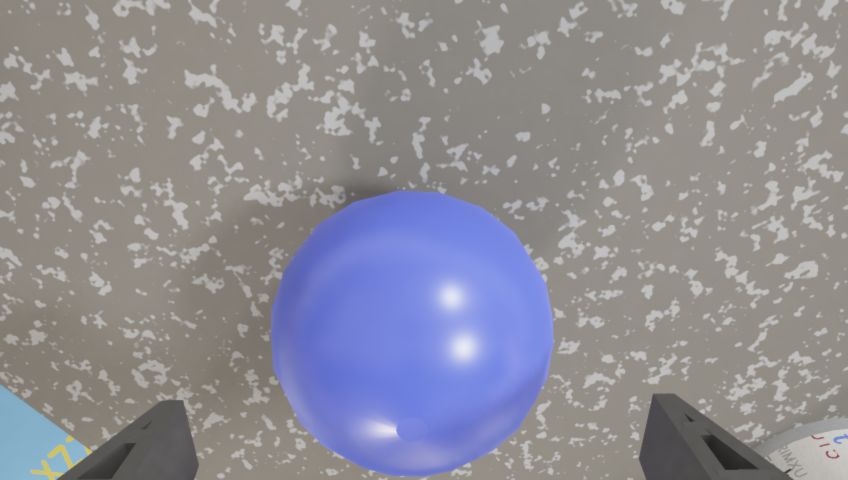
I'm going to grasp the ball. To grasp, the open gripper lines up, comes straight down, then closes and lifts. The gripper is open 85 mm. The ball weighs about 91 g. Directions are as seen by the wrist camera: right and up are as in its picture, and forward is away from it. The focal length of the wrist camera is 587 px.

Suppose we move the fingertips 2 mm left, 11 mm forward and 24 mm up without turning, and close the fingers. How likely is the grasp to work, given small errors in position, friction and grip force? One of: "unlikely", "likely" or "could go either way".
could go either way

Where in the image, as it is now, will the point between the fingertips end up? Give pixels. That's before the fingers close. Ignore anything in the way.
[407, 295]

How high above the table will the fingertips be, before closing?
47 mm
